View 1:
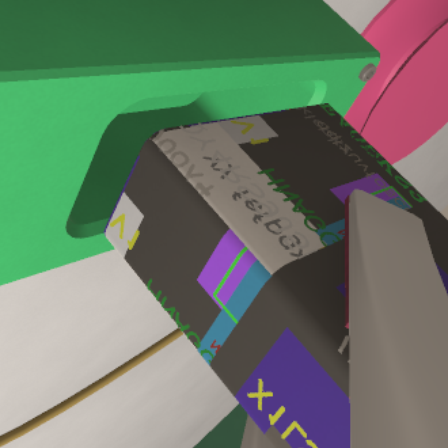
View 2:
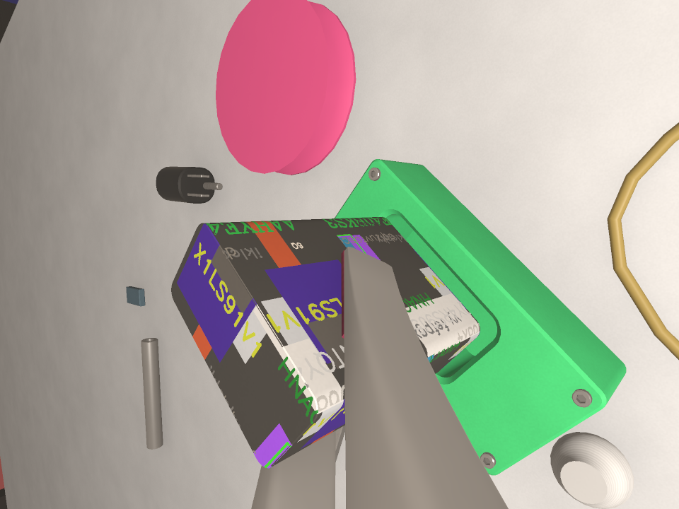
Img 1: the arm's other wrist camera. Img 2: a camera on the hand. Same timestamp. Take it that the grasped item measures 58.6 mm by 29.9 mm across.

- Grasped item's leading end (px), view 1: (228, 163)
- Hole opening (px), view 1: (212, 152)
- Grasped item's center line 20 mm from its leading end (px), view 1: (285, 225)
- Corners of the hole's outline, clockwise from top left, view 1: (122, 108), (328, 84), (268, 180), (67, 237)
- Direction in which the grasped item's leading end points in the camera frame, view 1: [-0.67, -0.69, 0.28]
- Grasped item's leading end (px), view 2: (406, 292)
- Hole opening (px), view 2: (414, 294)
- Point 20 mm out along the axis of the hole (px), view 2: (384, 302)
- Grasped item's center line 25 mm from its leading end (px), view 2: (365, 303)
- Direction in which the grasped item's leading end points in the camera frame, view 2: [0.67, -0.08, 0.74]
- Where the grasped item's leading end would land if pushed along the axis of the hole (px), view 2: (412, 291)
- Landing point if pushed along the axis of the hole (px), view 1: (217, 151)
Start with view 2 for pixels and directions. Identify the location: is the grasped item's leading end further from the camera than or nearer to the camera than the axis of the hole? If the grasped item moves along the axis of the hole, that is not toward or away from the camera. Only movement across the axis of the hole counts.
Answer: Further
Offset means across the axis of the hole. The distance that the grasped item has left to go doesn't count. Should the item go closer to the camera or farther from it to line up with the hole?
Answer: Closer
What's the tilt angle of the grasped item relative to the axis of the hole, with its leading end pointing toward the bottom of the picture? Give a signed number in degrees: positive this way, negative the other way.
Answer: 0
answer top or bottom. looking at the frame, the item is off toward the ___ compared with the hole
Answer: top
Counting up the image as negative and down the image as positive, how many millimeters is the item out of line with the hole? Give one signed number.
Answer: -1.4 mm
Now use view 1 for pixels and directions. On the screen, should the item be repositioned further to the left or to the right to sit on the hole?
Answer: It should be repositioned further to the left.
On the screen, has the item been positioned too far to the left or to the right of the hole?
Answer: It has been positioned too far to the right.
